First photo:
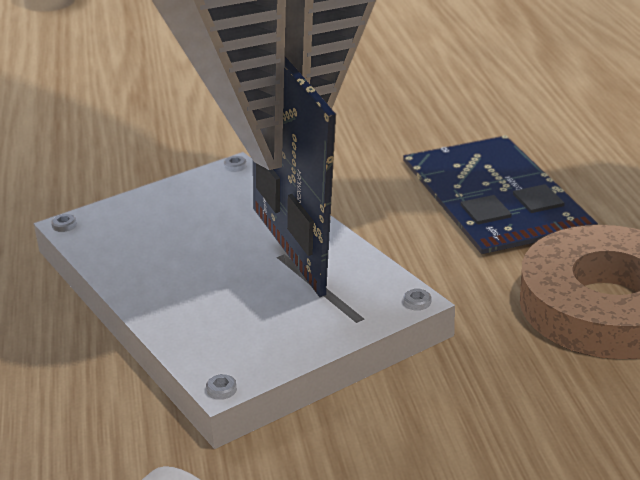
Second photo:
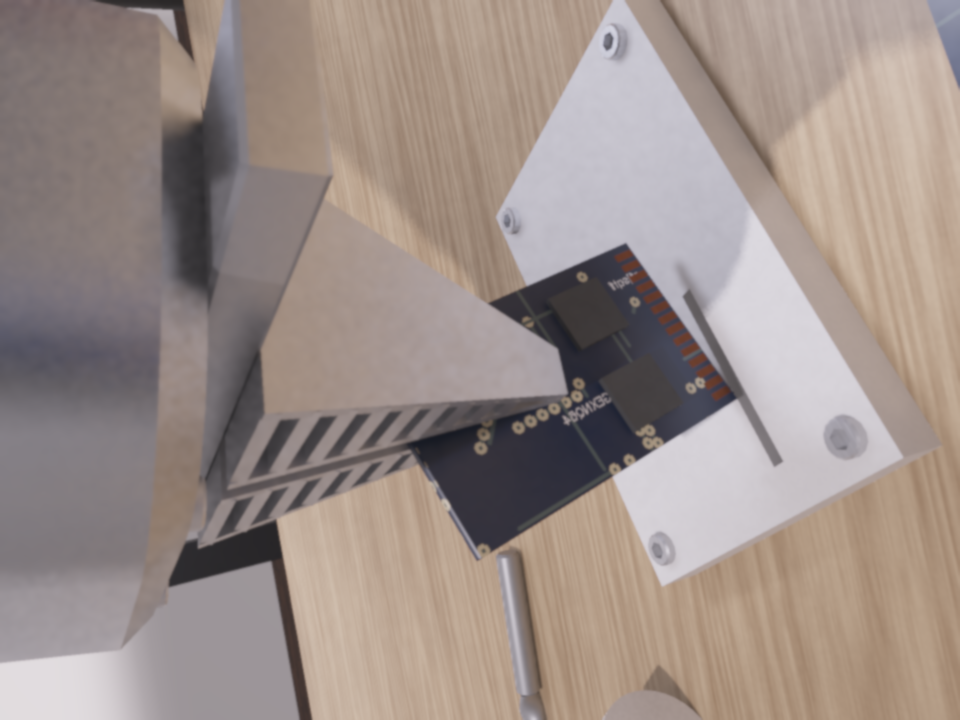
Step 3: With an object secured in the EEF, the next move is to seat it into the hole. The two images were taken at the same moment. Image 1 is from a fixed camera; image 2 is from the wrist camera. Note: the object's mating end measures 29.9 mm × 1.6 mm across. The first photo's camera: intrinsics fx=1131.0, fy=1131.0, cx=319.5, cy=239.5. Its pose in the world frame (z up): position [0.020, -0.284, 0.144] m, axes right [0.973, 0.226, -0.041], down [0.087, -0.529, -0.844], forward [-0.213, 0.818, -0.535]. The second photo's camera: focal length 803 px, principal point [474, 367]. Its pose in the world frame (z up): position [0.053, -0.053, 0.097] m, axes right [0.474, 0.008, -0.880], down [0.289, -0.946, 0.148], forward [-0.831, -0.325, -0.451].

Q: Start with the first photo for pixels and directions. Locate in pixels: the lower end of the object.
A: [288, 251]
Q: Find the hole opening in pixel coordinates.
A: [318, 287]
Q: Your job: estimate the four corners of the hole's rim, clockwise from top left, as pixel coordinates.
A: [276, 257], [284, 254], [365, 319], [356, 323]
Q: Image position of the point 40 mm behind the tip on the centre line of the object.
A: [291, 107]
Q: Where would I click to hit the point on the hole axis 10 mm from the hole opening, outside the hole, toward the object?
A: [316, 247]
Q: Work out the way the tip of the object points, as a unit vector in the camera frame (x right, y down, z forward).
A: [-0.03, 0.69, 0.72]
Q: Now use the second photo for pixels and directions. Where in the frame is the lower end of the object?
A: [678, 320]
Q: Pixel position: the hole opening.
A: [730, 374]
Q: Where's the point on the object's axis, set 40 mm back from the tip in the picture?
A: [475, 427]
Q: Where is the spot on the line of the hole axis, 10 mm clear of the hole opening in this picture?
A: [680, 384]
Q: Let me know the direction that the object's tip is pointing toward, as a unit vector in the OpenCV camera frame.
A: [0.80, -0.38, 0.47]
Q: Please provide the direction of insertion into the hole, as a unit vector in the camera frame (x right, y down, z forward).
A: [0.88, -0.15, 0.45]
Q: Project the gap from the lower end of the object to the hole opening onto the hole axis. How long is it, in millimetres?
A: 4 mm
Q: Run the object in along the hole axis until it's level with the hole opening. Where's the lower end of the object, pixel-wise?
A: [696, 317]
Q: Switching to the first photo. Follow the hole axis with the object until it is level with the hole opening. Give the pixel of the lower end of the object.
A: [289, 265]
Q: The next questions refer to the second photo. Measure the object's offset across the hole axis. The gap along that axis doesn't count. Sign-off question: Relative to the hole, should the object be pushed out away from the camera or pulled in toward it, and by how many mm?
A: In toward the camera, 5 mm
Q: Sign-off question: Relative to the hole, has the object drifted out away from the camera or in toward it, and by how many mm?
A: Out away from the camera, 5 mm
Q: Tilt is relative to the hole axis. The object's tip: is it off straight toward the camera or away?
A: Away, by 2°.
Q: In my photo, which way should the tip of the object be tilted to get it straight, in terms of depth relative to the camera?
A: Toward the camera
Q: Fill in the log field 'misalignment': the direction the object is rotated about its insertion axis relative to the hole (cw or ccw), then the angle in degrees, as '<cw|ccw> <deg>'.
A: cw 4
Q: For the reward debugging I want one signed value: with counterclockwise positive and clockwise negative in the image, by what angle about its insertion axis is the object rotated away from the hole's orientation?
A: -4°
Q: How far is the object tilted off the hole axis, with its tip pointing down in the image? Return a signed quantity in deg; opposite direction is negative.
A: -14
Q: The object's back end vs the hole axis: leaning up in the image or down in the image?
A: down
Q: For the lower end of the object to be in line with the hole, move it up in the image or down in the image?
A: down
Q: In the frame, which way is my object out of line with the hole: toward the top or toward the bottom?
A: top
